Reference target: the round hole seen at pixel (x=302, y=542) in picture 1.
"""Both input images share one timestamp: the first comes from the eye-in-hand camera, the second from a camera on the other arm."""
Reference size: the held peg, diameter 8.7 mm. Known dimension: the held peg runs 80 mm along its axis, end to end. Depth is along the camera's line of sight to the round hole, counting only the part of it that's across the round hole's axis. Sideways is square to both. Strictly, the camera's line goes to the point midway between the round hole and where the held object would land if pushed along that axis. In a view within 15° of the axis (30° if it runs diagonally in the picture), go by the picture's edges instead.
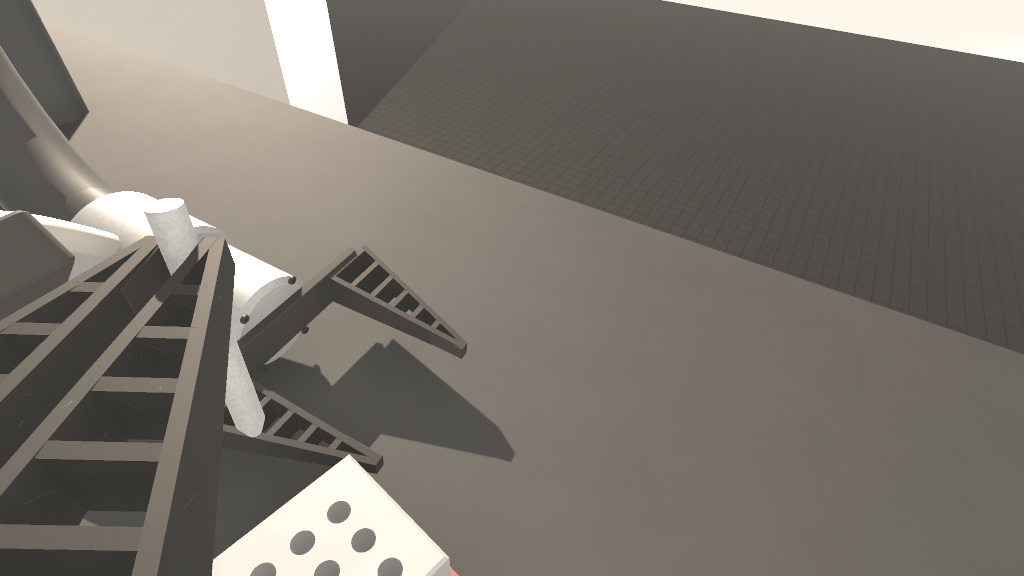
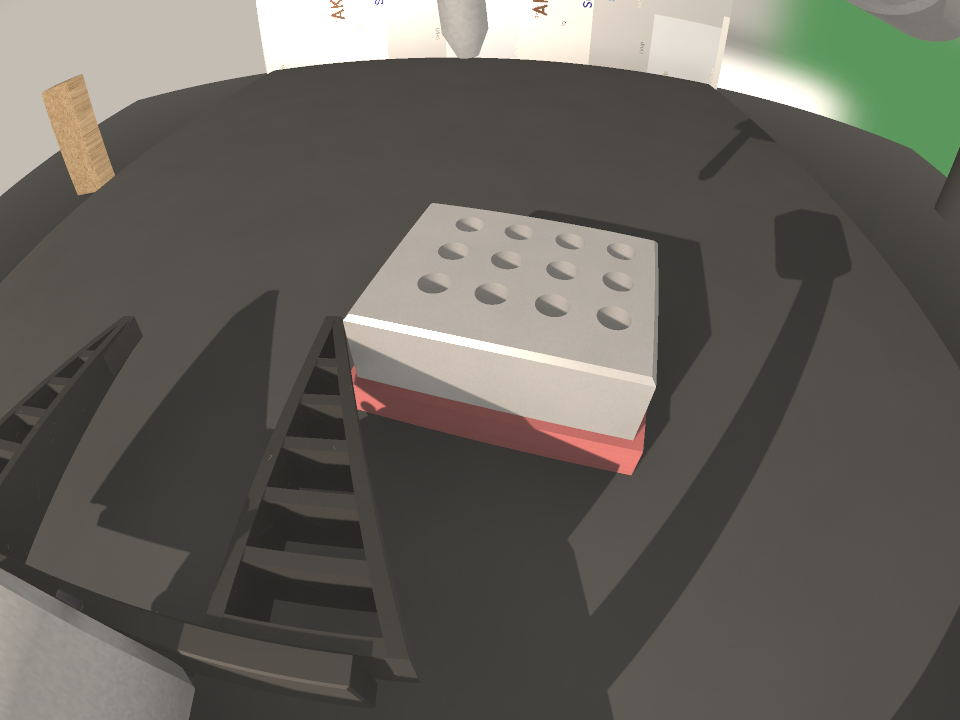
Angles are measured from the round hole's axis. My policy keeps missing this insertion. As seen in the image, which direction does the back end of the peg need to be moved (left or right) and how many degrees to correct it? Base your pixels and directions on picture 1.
Left, 3 degrees
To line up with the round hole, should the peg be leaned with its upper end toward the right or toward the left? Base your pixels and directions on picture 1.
Its upper end should be leaned toward the left.
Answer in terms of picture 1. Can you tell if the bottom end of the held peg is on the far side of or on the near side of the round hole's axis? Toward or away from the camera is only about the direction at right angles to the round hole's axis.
far side
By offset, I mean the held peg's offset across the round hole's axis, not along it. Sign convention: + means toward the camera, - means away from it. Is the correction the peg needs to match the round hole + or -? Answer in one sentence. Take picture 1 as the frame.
The correction is +.
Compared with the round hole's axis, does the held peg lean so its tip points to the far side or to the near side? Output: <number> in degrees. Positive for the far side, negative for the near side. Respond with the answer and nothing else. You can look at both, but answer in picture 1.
-7
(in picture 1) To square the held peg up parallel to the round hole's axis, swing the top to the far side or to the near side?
near side
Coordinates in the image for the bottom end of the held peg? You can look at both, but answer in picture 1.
[255, 432]
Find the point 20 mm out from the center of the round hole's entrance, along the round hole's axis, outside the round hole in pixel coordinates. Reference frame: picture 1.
[290, 519]
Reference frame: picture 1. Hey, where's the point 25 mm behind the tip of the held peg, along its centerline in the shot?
[232, 375]
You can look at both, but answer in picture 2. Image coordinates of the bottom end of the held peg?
[468, 55]
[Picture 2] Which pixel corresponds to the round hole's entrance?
[492, 293]
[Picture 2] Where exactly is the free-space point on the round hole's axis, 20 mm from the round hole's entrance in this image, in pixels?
[493, 230]
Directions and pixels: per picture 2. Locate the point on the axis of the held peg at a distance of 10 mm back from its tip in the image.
[462, 6]
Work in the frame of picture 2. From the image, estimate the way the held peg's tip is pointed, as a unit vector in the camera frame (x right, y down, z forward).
[0.10, 0.62, 0.78]
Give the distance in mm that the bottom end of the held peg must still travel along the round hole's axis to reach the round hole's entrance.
64.2 mm
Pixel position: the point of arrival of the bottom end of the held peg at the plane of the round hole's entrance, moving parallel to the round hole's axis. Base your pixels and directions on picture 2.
[470, 308]
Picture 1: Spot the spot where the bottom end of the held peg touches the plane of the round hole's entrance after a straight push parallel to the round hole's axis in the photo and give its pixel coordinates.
[300, 522]
